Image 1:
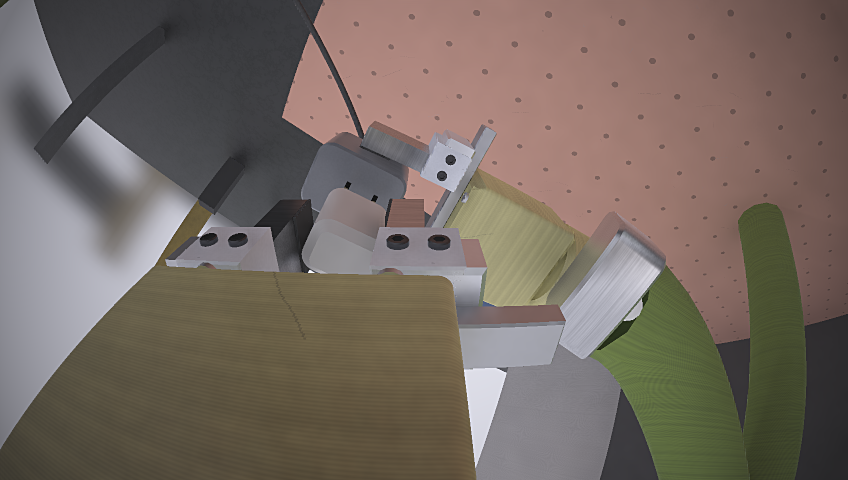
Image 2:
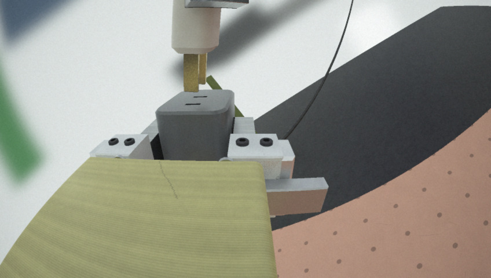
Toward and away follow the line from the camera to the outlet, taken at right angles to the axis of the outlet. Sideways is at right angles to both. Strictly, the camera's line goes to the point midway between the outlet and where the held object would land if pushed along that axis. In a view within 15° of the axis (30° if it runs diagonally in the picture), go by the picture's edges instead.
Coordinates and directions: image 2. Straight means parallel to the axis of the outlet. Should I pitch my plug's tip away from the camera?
No.

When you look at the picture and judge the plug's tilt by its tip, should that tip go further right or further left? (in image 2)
The tip should go further right.

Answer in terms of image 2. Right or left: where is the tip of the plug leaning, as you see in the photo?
left

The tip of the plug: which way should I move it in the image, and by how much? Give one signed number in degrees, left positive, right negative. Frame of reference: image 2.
-4°
